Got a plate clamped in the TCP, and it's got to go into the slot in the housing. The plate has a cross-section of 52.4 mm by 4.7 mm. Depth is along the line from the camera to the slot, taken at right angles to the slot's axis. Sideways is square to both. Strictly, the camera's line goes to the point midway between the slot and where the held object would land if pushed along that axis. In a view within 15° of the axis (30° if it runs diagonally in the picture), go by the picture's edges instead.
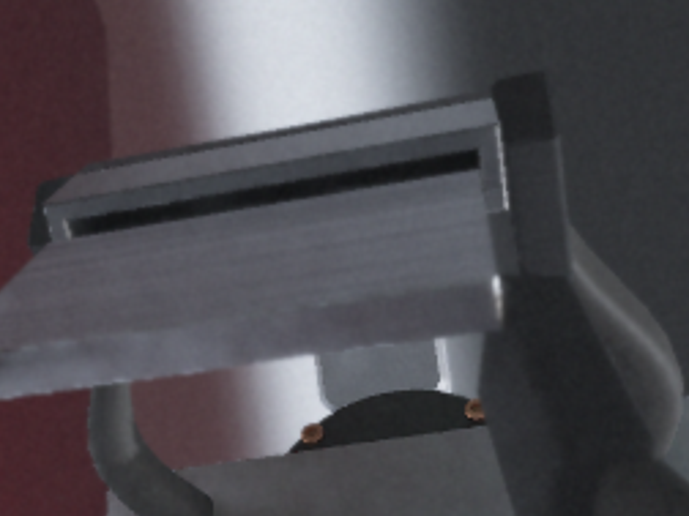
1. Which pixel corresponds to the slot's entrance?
(267,207)
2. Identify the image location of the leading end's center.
(257,226)
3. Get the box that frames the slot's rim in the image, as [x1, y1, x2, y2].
[65, 149, 483, 259]
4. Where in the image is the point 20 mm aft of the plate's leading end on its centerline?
(233,279)
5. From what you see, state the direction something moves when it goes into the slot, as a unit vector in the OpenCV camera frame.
[0.18, -0.42, 0.89]
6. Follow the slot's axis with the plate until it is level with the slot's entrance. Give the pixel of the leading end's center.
(267,207)
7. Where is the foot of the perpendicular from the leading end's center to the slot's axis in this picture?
(257,226)
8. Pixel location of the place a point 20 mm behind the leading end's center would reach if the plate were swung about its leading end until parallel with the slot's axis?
(233,279)
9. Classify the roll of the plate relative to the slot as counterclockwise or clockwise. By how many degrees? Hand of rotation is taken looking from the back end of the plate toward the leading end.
0 degrees
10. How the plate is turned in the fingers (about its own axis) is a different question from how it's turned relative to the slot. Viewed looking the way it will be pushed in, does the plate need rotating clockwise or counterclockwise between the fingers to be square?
clockwise
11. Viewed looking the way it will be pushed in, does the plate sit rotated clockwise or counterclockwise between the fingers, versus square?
counterclockwise
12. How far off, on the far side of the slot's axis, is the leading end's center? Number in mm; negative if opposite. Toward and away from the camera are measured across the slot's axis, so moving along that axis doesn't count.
0.0
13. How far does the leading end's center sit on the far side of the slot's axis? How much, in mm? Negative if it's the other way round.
0.0
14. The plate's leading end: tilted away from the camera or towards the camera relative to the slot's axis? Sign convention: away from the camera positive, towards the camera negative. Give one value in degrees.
0
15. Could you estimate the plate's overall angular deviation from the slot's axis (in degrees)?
0
